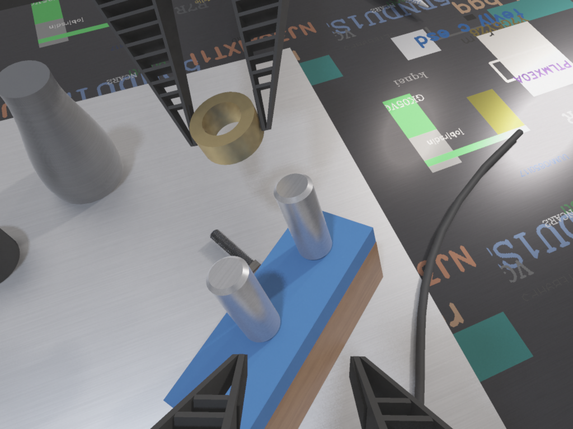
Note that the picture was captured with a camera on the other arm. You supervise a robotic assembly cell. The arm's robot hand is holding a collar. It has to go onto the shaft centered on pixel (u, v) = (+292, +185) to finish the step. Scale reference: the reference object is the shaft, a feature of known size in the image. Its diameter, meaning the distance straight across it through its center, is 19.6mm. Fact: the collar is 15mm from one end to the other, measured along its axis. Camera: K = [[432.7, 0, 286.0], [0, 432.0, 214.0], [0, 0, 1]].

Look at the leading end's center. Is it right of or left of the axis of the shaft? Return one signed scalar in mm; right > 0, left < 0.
-17.3

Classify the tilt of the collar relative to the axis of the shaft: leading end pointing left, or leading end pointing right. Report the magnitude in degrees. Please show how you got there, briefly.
Leading end at (233, 137)
10 mm back along its center line: (225, 125)
If it were straight, that would be at (225, 122)
The difference has a component of 1.3 px left
At about 2.04 px/mm, that's 1.3 / 2.04 = 0.6 mm
Its rear end leans asin(0.6 / 10) = 3° that way, so its leading end points right
Final answer: 3 degrees right

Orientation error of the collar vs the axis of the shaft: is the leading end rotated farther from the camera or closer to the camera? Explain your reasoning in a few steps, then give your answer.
Leading end at (233, 137)
10 mm back along its center line: (225, 125)
If it were straight, that would be at (225, 122)
The difference has a component of 2.2 px closer to the camera
At about 1.16 px/mm, that's 2.2 / 1.16 = 1.9 mm
Its rear end leans asin(1.9 / 10) = 11° that way, so its leading end points farther from the camera
Final answer: farther

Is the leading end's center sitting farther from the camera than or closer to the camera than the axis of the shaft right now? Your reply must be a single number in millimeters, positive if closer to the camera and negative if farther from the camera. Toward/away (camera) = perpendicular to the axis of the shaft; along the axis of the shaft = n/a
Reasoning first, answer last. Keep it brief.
Leading end at (233, 137), shaft at (292, 185)
Gap along the axis ≈ 13.1 mm
Pushed straight on, it lands at (242, 156)
Its miss has a component of 46.2 px farther from the camera
Scale that way ≈ 1.31 px/mm
Offset = 46.2 / 1.31 = 35.3 mm
Final answer: -35.3
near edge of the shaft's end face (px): (297, 195)
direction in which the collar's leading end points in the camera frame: [0.26, 0.45, 0.85]
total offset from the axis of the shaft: 39.4 mm
